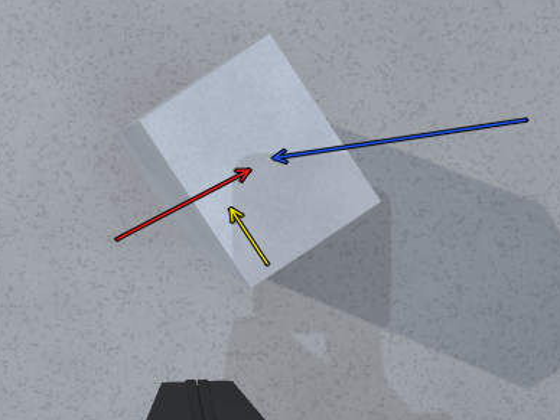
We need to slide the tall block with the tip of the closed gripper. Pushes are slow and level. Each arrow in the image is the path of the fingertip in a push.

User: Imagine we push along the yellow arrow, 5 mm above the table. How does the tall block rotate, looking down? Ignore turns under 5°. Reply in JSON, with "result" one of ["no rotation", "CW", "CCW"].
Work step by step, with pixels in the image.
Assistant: The push goes from (267, 264) to (230, 208).
In the image, it goes mostly up.
The center of mass is at (222, 161). Projected to the push's height, it's at (198, 161).
The push's line passes through the center of mass.
Pushing up, through the center of mass, slides it with almost no turn.
Answer: {"result": "no rotation"}
